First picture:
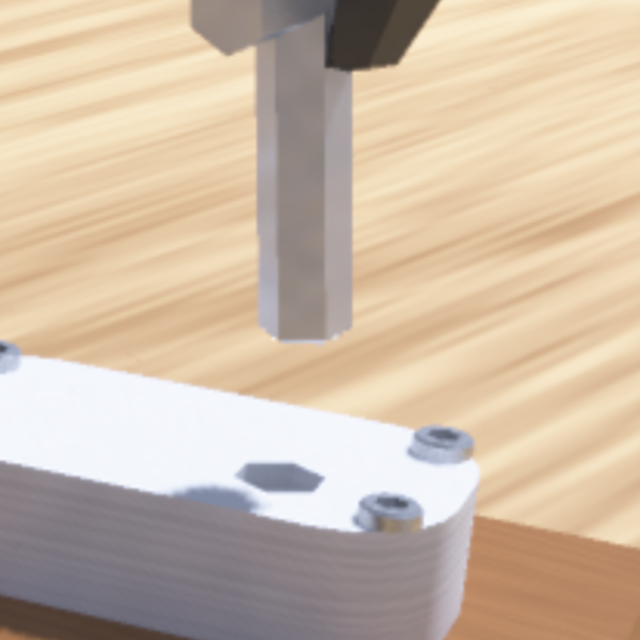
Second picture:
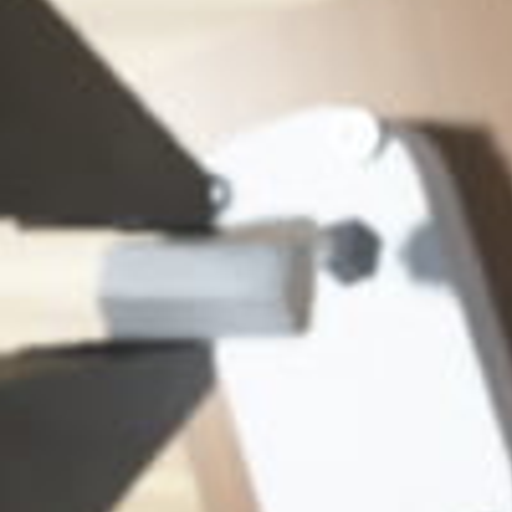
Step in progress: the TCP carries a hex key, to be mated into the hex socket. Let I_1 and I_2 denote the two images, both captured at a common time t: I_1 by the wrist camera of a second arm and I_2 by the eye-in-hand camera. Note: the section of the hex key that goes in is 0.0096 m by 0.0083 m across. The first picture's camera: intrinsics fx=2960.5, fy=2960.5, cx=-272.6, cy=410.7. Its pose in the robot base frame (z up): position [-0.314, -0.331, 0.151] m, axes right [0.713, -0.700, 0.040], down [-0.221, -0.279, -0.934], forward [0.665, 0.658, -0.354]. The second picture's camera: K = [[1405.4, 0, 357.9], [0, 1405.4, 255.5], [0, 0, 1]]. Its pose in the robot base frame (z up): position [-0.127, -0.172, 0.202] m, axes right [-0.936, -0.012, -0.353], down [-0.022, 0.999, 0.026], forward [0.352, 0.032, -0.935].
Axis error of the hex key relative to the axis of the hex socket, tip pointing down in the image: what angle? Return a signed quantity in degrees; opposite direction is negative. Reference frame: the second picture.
-5
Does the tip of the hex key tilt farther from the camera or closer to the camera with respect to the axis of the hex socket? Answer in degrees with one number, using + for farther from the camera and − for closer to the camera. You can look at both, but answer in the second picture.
4
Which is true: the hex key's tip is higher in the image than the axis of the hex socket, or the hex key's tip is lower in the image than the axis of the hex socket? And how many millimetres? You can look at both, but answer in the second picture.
higher, 0.9 mm
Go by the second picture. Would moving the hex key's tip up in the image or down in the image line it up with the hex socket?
down
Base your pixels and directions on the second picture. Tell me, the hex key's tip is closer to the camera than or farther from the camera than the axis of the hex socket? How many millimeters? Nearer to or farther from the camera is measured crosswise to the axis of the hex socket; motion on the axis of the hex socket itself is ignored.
farther, 0.3 mm
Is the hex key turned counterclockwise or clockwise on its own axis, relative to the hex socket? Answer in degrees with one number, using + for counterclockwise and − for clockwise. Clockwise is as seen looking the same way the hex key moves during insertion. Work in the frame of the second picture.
-19
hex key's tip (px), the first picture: [305, 332]
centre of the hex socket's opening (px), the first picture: [279, 477]
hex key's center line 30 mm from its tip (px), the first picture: [303, 52]
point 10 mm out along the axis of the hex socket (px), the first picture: [289, 389]
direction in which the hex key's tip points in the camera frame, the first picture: [0.08, 0.93, 0.35]
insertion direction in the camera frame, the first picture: [-0.04, 0.93, 0.35]
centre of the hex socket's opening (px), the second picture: [349, 251]
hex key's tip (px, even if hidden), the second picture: [296, 246]
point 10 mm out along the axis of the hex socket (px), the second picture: [320, 253]
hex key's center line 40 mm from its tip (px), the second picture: [154, 292]
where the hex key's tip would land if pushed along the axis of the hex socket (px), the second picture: [347, 244]
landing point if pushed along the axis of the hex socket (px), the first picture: [288, 478]
